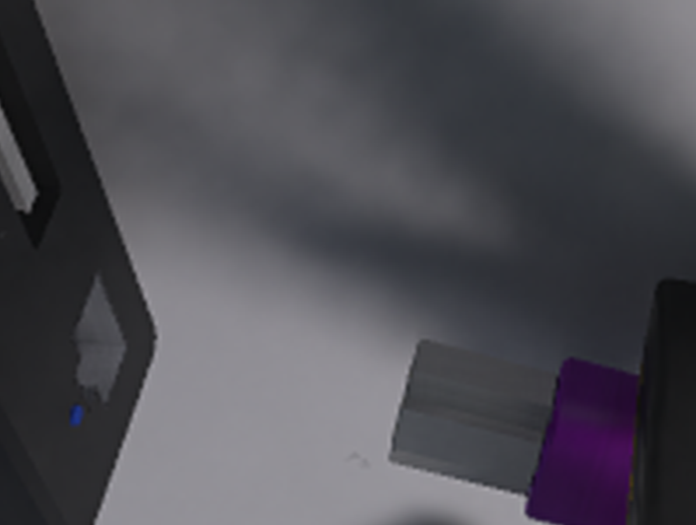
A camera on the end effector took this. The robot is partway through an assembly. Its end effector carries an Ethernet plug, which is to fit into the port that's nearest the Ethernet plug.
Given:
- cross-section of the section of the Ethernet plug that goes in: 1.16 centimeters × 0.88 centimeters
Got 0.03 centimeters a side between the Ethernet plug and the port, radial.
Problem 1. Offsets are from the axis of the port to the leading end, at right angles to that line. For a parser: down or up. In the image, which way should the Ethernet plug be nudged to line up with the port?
up

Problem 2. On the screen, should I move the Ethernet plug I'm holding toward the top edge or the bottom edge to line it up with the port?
top

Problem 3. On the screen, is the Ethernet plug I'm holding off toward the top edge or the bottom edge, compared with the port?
bottom

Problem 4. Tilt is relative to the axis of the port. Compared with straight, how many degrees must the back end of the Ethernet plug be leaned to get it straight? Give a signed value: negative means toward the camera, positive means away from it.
-7°

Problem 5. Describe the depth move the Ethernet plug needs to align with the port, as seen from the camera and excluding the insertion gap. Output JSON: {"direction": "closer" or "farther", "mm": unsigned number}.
{"direction": "closer", "mm": 8.3}

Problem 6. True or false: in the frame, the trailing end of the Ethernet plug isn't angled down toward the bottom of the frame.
False

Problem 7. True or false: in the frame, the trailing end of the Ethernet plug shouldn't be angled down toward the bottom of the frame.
True
